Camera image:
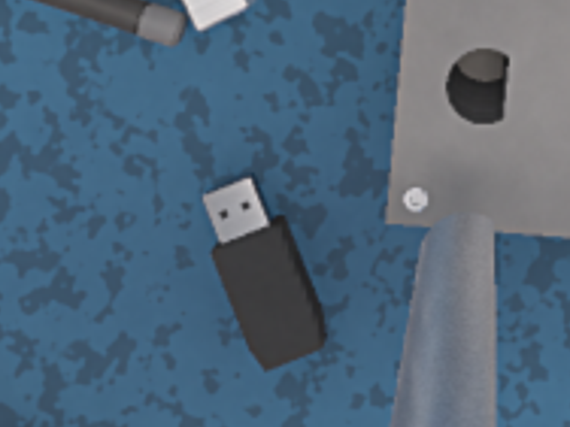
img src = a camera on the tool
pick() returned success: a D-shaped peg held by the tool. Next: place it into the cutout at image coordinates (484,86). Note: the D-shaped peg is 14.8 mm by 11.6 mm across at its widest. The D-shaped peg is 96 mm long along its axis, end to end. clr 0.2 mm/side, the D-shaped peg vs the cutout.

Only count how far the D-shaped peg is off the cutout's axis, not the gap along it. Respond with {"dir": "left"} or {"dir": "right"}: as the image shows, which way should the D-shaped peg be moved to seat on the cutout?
{"dir": "right"}
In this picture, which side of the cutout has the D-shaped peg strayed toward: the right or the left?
It has strayed toward the left.
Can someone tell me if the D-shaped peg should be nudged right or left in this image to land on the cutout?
It should be nudged right.
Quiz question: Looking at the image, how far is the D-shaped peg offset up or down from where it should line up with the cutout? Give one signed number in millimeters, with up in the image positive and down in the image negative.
-18.2 mm
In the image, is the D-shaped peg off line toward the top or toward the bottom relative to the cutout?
Toward the bottom
